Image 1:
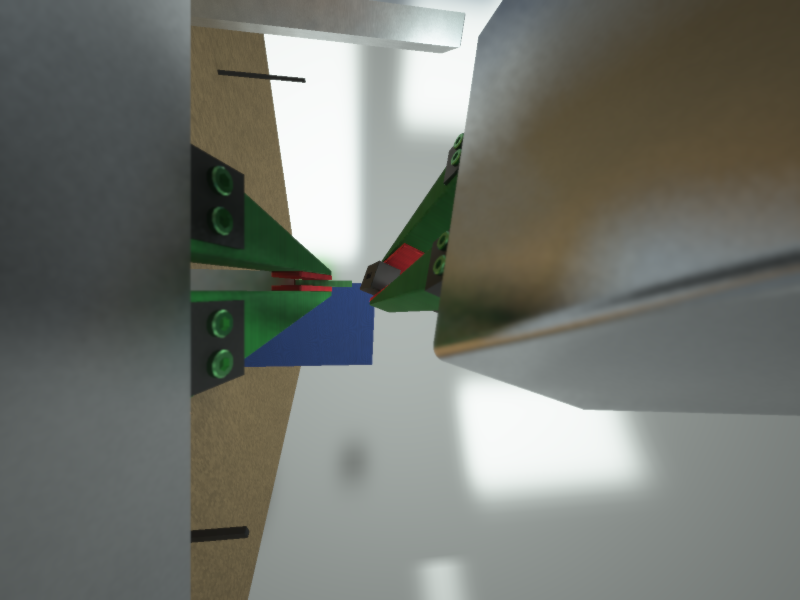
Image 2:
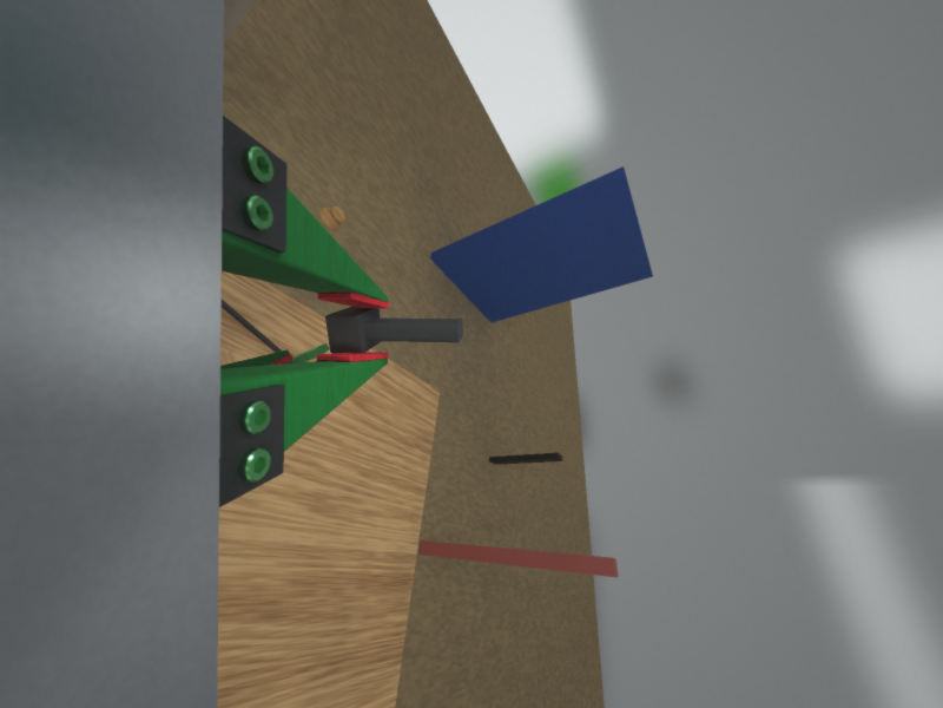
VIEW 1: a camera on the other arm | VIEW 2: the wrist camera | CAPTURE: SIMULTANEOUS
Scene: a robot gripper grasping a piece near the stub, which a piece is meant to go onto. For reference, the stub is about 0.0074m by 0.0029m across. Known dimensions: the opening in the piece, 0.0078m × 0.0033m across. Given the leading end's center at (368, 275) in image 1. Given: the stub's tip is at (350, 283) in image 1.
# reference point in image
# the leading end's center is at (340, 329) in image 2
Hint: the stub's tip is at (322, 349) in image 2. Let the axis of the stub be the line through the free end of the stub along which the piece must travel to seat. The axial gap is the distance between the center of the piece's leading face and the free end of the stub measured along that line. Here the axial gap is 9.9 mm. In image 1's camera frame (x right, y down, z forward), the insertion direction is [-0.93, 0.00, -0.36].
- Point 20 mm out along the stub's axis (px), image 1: (389, 284)
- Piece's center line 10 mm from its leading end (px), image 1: (386, 283)
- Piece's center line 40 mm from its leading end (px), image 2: (445, 330)
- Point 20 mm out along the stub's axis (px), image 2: (365, 332)
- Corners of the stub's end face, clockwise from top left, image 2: (315, 349), (326, 342), (329, 349), (319, 356)
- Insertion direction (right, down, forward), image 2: [-0.90, 0.32, 0.28]
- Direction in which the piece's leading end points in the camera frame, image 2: [-0.99, -0.02, 0.16]
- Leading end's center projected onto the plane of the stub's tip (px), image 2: (320, 337)
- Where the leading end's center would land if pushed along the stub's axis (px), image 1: (349, 275)

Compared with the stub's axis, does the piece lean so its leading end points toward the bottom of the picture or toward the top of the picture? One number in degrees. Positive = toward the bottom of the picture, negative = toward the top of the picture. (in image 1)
-21

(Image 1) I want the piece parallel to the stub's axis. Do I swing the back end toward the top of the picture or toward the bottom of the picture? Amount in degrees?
Up, 21°

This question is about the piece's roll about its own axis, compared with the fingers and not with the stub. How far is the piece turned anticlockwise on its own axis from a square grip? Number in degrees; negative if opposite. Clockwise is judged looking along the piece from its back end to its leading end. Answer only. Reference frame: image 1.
16

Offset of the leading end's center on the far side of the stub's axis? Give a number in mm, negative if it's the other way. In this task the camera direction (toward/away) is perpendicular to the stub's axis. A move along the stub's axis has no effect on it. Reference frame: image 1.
2

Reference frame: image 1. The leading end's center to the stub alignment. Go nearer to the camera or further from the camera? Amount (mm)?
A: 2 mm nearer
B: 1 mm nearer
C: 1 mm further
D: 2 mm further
A

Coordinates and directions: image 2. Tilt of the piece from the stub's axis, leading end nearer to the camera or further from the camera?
Nearer

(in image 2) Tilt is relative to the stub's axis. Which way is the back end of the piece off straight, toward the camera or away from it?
Away from the camera, by 3°.

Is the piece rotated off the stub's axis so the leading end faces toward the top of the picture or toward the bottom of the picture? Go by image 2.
Up
